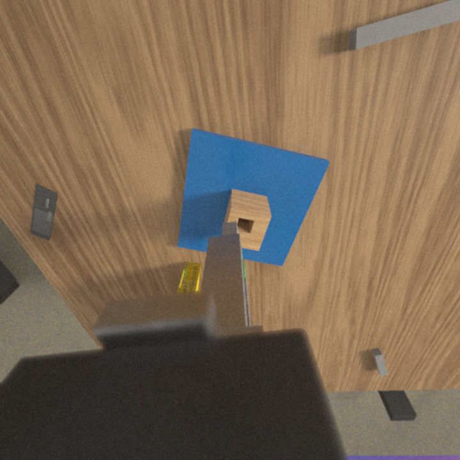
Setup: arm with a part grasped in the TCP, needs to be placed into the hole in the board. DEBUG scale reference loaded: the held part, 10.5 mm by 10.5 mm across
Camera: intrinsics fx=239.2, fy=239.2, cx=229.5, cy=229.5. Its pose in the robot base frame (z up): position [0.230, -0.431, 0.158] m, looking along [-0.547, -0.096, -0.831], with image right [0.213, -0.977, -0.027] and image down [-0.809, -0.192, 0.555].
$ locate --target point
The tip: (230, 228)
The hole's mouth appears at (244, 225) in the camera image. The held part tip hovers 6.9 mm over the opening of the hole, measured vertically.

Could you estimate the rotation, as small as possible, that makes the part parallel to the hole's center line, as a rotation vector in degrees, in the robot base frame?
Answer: [0, -5, 0]
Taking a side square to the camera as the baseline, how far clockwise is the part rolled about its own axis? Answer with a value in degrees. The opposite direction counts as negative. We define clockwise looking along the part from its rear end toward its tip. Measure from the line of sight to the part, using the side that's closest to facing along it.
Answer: -9
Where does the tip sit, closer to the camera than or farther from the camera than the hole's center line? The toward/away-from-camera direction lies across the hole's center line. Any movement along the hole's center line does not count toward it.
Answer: closer
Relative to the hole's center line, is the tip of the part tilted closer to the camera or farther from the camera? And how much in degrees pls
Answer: Hard to tell from this view: probably between 0° and 28° farther. A closer look or another angle would help.
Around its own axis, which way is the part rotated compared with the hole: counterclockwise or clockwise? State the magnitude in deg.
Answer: 21° counterclockwise
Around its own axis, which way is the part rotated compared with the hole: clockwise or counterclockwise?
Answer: counterclockwise
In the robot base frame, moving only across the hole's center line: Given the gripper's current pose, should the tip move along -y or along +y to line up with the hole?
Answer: -y
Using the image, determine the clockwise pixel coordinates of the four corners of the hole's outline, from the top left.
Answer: (238, 217), (253, 221), (249, 233), (235, 230)
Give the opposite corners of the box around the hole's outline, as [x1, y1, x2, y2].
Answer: [235, 217, 253, 233]
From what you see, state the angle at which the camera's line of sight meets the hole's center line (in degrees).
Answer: 33
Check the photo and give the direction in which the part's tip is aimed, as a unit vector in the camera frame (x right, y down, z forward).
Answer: [0.00, -0.48, 0.87]
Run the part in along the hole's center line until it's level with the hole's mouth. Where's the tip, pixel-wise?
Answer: (230, 223)
